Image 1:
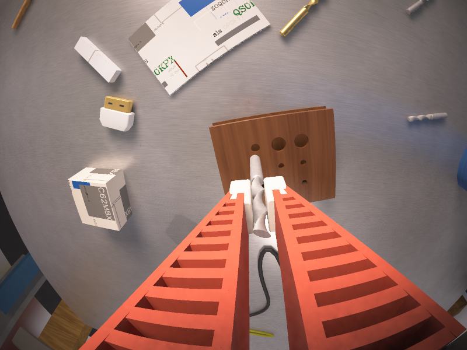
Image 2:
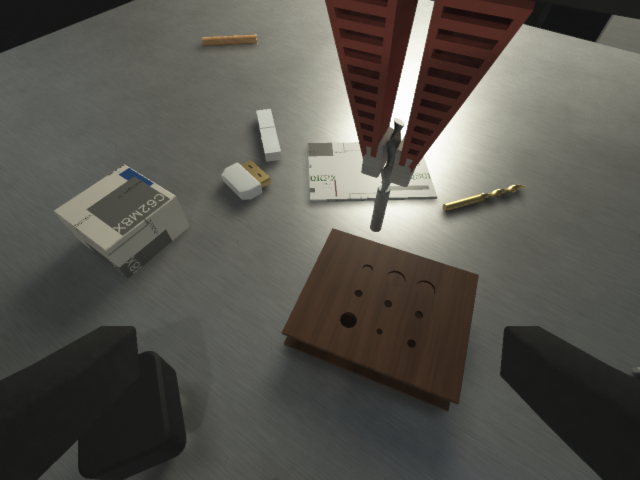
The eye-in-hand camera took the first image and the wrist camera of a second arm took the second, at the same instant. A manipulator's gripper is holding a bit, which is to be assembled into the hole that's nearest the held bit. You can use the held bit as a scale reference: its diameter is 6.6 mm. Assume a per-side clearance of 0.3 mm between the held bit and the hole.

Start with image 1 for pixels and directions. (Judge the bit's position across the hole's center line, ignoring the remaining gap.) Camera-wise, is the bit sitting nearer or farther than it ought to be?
nearer
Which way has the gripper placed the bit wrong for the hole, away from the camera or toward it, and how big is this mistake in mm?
Toward the camera, 3.9 mm.
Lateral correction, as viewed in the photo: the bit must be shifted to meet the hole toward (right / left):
Right
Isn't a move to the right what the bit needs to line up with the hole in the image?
Yes
